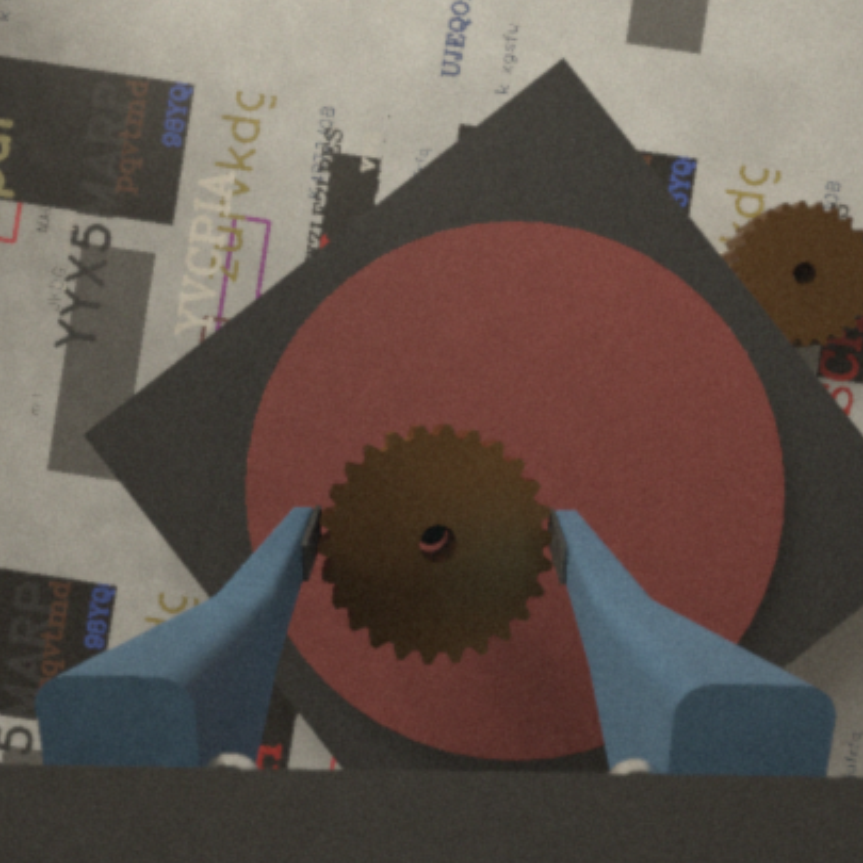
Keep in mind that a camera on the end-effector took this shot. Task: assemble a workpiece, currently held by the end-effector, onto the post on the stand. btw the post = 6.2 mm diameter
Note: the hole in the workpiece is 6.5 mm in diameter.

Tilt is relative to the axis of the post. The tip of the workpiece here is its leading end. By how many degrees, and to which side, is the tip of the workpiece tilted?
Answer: 6.9° to the left
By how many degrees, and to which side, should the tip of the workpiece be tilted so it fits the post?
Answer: 6.9° to the right
